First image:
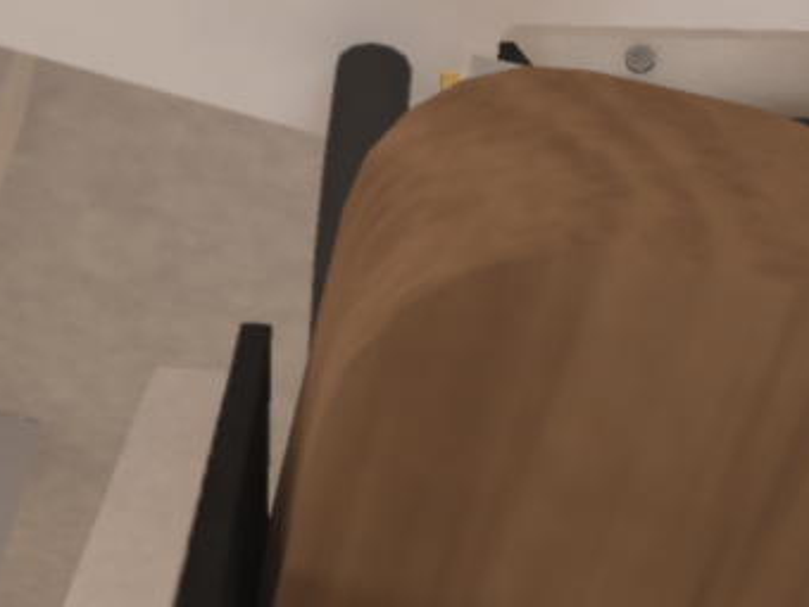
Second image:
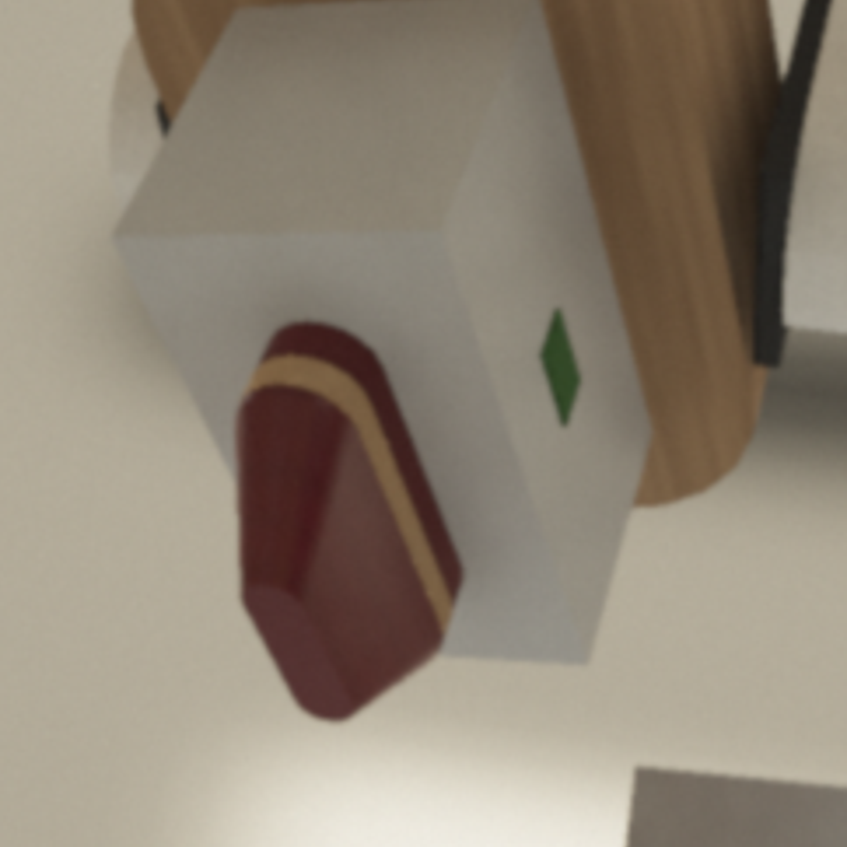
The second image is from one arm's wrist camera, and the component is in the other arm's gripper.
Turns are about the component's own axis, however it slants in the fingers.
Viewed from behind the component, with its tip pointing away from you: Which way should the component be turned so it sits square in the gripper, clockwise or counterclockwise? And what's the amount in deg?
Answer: Counterclockwise, 10 deg
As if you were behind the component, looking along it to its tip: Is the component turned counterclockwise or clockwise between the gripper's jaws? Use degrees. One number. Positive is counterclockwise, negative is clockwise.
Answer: -10
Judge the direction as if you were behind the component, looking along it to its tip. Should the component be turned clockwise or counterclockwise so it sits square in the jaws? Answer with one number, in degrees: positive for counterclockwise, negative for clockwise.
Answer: 10
